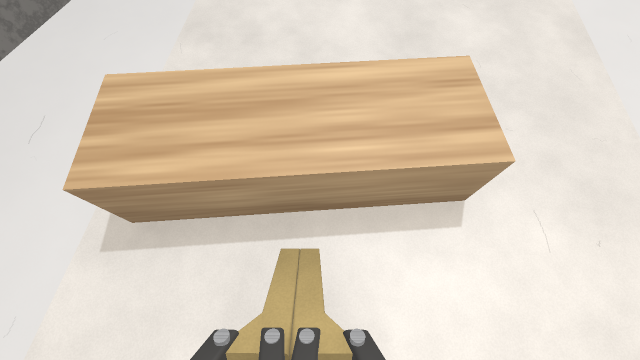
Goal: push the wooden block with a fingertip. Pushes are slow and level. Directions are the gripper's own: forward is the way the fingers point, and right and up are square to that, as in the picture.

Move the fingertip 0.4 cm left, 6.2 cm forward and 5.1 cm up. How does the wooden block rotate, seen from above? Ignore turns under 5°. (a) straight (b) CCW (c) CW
a

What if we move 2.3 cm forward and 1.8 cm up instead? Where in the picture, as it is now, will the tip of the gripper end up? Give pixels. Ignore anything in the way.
(302, 208)

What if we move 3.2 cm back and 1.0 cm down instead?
(296, 350)

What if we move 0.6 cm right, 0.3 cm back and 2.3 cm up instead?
(312, 231)
